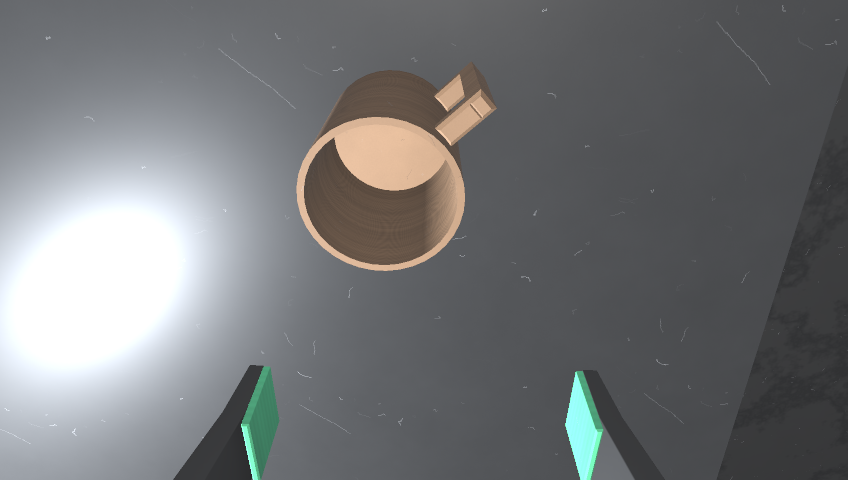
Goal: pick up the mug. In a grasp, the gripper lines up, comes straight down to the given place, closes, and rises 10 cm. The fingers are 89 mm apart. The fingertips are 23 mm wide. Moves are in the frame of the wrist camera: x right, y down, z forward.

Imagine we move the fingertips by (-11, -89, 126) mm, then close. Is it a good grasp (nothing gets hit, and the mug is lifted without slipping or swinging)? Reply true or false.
false
